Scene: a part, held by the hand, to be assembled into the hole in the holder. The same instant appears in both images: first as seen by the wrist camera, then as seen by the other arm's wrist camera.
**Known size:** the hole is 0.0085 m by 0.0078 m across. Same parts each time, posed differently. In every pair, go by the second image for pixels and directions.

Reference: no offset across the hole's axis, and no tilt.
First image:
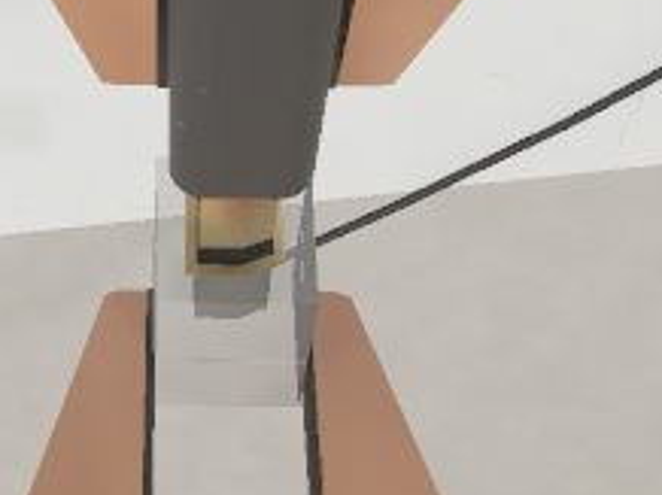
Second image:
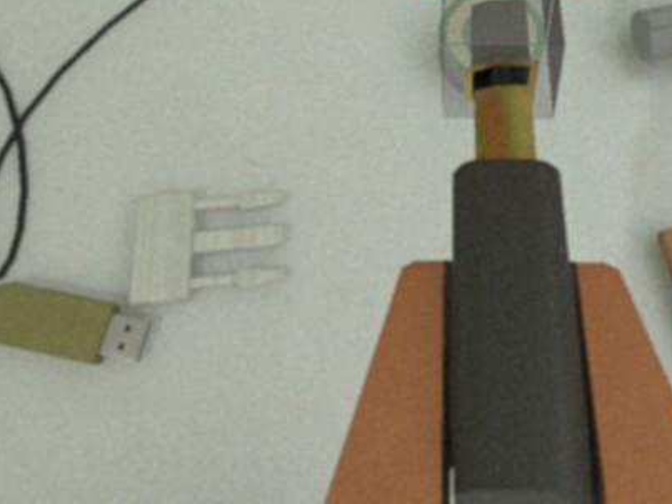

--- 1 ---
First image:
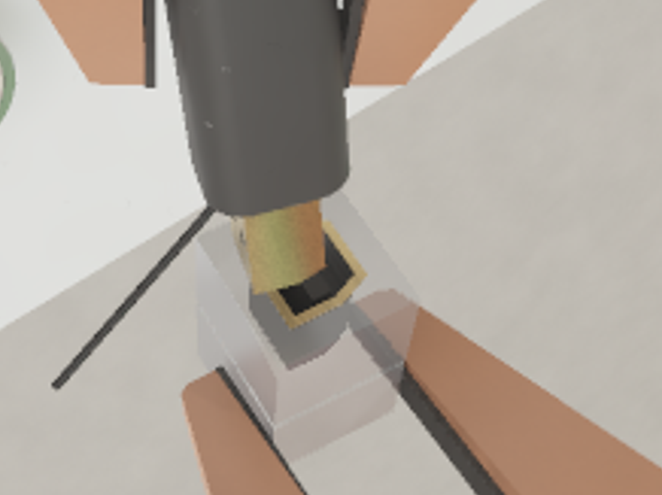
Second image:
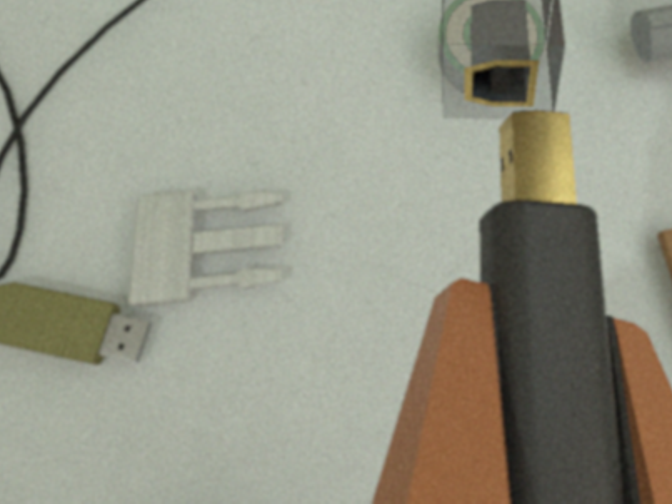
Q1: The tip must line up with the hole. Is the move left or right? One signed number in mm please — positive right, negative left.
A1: -3.9
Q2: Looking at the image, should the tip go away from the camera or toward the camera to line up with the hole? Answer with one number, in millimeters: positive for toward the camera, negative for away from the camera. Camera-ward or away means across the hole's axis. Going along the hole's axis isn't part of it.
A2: -0.5
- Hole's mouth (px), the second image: [500, 84]

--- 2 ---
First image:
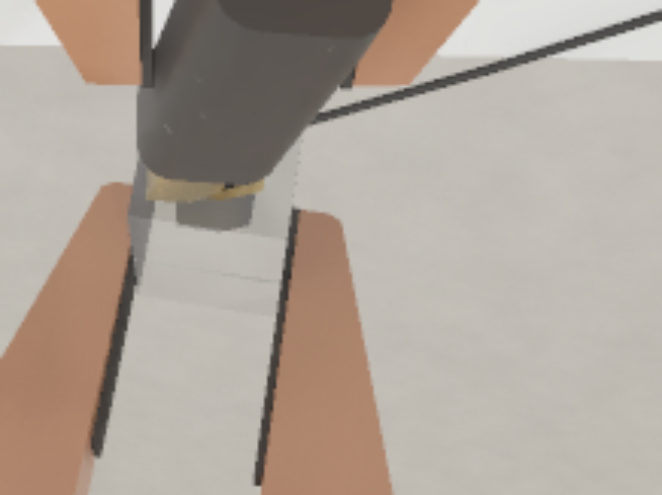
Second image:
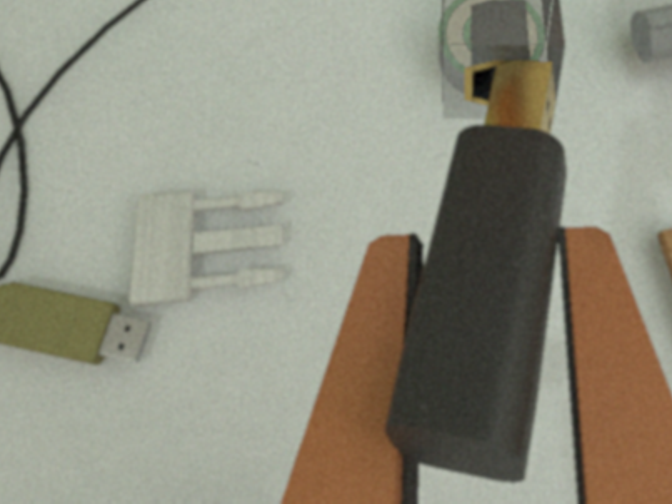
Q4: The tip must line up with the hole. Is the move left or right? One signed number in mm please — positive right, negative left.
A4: -3.6
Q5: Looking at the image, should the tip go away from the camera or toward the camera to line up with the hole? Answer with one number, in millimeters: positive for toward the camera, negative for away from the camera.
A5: -2.2
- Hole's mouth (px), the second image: [500, 84]

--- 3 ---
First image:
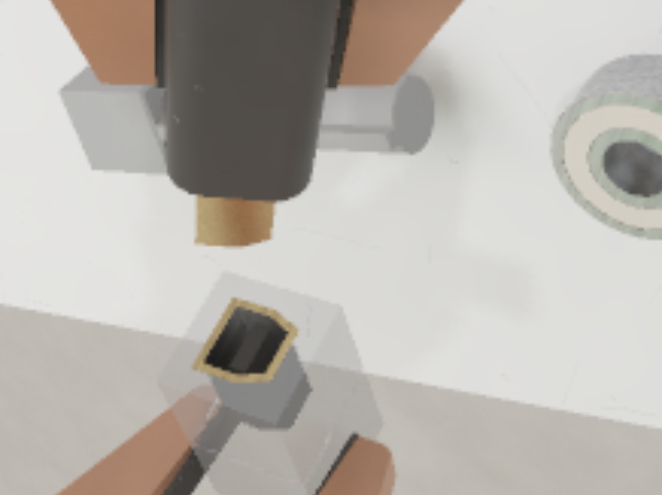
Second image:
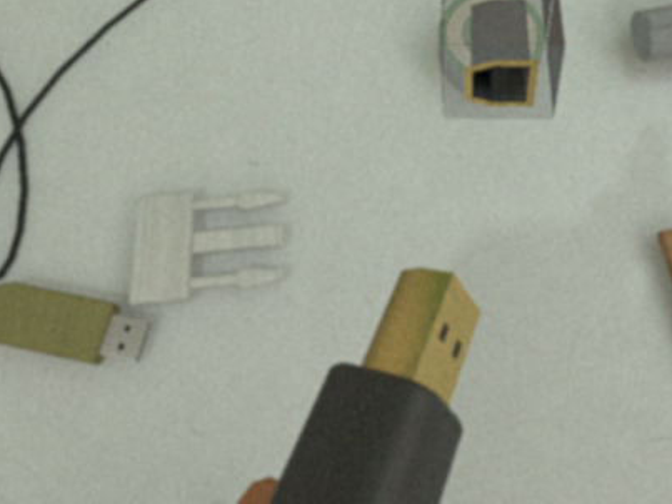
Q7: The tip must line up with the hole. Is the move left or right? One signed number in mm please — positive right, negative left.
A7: +7.9
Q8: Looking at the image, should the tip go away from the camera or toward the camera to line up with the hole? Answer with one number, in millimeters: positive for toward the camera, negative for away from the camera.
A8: -1.8
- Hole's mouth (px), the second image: [500, 84]

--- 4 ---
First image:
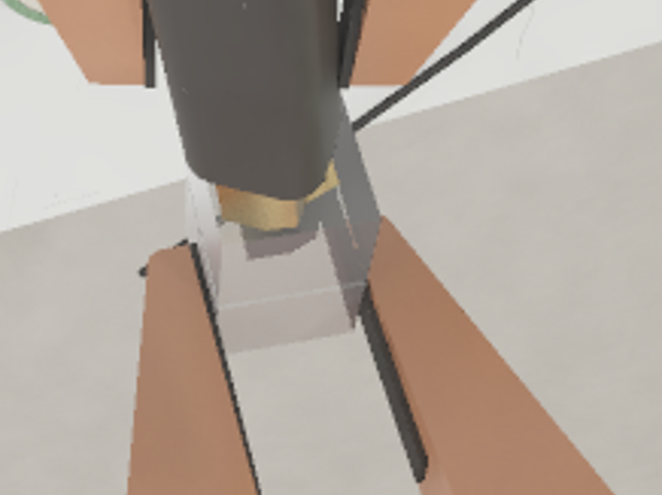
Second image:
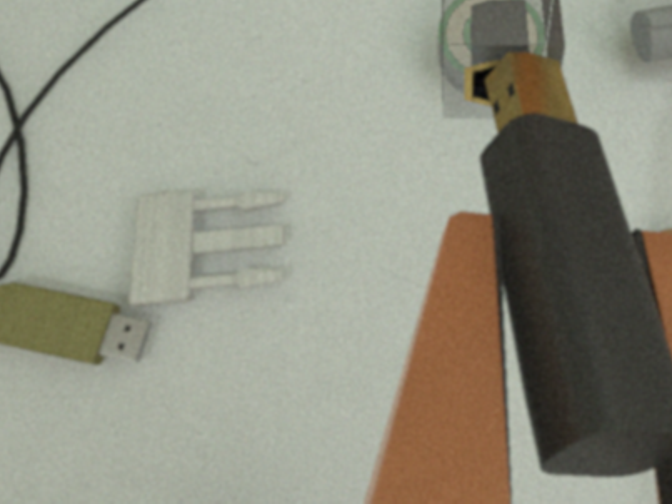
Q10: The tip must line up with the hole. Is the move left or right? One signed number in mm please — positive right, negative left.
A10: -2.6
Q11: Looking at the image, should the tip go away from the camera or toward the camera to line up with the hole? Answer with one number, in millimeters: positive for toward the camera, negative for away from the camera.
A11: -3.7
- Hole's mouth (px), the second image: [500, 84]

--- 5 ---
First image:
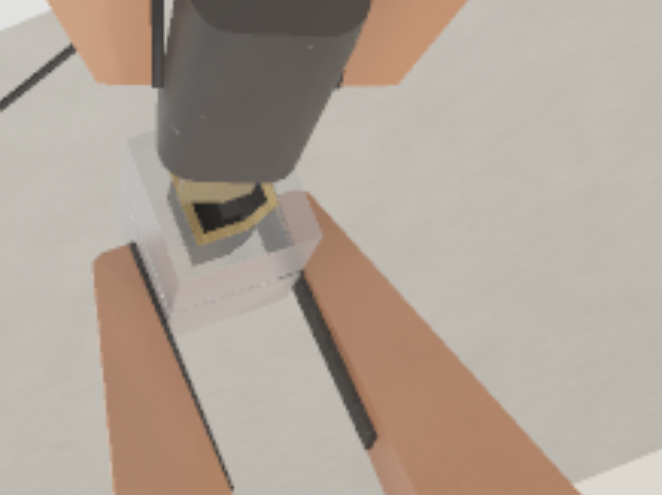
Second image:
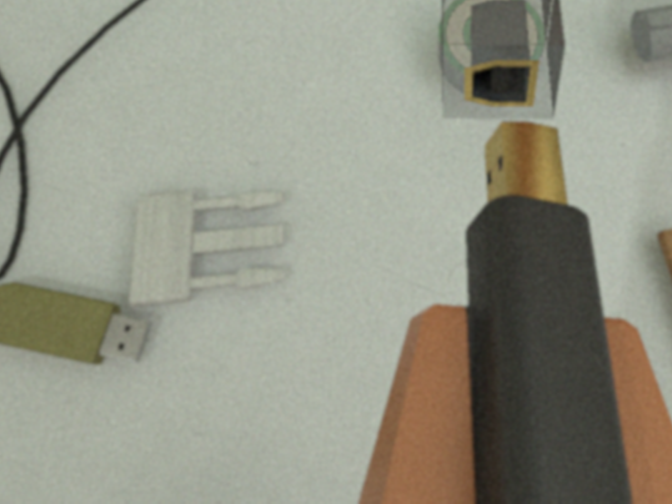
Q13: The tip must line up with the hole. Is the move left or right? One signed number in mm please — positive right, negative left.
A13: -2.0
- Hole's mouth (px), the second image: [500, 84]
